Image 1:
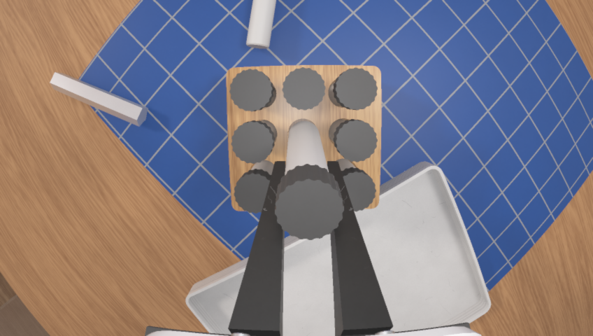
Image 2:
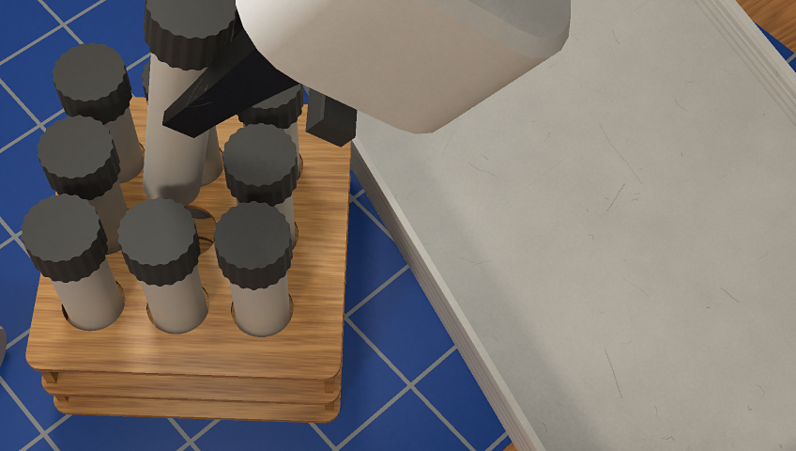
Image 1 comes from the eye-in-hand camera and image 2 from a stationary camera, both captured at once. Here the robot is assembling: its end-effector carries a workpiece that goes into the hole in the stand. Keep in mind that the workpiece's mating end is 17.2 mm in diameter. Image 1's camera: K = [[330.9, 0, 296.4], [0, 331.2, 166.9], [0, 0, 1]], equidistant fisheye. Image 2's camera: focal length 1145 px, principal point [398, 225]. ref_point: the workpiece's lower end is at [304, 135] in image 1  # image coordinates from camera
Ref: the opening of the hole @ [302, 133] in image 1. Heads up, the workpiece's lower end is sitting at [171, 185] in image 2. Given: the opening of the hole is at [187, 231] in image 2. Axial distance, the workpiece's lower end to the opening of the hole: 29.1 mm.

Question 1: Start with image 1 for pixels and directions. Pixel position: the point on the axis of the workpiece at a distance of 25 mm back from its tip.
[305, 148]

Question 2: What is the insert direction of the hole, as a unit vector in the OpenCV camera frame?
[0.00, -0.18, 0.98]

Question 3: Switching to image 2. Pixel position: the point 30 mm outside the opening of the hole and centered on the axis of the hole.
[175, 184]

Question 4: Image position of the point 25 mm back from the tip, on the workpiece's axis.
[176, 142]

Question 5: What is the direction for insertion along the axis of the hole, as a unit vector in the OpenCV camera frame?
[-0.05, 0.48, 0.88]

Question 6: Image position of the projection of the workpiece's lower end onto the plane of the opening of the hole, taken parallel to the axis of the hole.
[182, 230]

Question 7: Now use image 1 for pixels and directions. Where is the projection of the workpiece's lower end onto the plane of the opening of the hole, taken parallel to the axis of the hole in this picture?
[303, 131]

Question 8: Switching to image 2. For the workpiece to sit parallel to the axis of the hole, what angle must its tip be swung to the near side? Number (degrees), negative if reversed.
+3

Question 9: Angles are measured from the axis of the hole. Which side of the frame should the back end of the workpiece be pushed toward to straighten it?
Left

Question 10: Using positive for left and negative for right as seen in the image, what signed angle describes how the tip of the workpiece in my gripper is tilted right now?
10°

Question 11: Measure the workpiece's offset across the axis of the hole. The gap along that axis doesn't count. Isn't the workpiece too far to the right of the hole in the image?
No

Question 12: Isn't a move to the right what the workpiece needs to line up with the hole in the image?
Yes

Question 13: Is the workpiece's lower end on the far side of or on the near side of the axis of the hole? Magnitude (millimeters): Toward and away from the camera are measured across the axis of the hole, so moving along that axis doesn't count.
Far side, 0.5 mm
